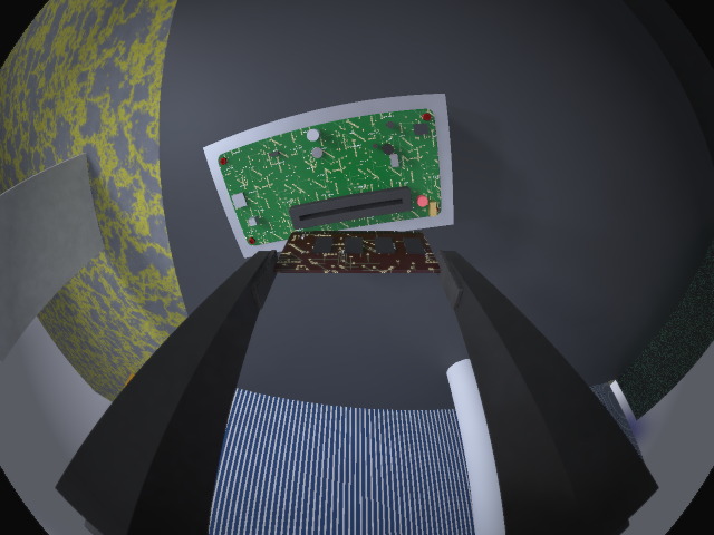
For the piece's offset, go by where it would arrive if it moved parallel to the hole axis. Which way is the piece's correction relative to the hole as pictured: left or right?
Left

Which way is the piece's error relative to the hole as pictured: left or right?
Right

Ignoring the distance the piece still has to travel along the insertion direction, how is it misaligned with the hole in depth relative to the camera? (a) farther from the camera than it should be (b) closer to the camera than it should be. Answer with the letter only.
b

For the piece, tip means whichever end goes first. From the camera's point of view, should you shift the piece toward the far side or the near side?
The far side

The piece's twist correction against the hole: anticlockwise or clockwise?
The twist correction is anticlockwise.

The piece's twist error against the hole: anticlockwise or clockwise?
The twist error is clockwise.
